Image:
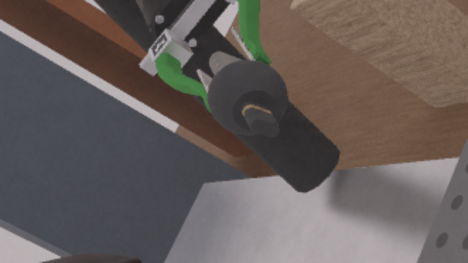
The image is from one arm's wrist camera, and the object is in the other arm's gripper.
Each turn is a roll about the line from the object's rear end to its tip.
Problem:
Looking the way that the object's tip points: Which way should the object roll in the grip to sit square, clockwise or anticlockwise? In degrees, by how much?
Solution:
anticlockwise, 14.0°
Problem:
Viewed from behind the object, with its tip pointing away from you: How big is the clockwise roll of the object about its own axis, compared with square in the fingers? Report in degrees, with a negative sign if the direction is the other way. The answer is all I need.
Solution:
+14.0
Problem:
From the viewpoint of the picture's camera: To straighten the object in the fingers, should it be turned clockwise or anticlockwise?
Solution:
clockwise
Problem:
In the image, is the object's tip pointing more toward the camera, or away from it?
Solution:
toward
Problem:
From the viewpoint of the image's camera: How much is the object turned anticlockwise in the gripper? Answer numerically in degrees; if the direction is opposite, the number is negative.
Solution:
+14.0
